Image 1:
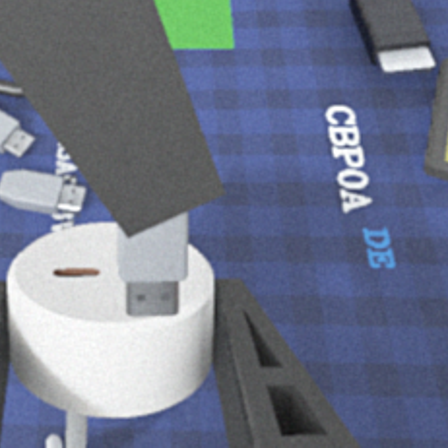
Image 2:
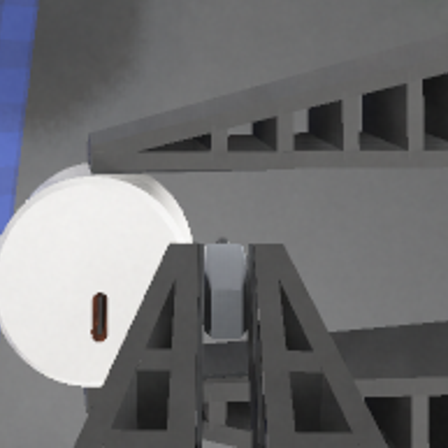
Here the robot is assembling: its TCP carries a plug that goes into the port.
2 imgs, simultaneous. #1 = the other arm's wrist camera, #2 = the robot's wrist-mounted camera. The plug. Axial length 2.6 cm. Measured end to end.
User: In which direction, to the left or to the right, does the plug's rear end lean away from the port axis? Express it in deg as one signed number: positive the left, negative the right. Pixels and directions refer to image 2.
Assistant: -0.4
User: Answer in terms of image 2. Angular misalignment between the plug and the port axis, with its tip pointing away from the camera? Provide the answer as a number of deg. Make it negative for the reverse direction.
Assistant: -0.6
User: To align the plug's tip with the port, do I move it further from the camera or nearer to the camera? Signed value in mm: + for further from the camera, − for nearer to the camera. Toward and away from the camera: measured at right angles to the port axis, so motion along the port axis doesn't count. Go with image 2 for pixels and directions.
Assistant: 15.3
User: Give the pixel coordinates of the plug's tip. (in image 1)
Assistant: (152, 313)
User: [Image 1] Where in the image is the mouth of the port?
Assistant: (76, 272)
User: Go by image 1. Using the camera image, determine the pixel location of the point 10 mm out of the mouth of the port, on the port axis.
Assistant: (75, 221)
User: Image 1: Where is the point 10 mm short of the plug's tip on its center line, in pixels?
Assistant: (151, 252)
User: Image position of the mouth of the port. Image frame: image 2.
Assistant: (99, 317)
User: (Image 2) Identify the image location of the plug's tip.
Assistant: (222, 260)
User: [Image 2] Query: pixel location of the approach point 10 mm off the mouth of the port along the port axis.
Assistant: (93, 338)
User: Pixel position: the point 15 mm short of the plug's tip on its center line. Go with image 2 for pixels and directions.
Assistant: (224, 288)
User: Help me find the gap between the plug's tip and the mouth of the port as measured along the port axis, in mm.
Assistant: 5.9 mm
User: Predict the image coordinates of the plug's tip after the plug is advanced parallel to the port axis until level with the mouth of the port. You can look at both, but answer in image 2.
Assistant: (222, 251)
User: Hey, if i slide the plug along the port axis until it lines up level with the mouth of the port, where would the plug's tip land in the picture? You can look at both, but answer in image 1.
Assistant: (152, 348)
